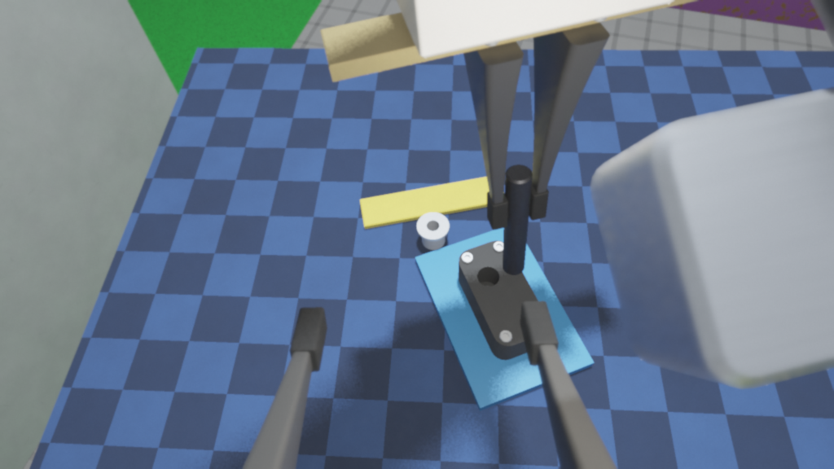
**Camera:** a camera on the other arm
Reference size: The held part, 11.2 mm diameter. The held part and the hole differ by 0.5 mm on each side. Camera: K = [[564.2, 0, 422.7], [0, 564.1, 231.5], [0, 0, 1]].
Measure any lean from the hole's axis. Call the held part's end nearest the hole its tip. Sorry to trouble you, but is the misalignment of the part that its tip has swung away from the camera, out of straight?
No
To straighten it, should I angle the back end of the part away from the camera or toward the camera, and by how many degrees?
Toward the camera, 5 degrees
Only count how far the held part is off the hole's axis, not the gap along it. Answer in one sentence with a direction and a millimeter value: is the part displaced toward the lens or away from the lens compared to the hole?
It is displaced 3.0 mm toward the lens.
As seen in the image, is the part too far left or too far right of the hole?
Too far right
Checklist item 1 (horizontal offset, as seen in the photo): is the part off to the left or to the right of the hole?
Right
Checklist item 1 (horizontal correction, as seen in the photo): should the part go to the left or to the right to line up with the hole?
Left
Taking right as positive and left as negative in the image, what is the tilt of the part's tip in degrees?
4°
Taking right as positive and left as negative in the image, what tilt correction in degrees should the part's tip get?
-4°
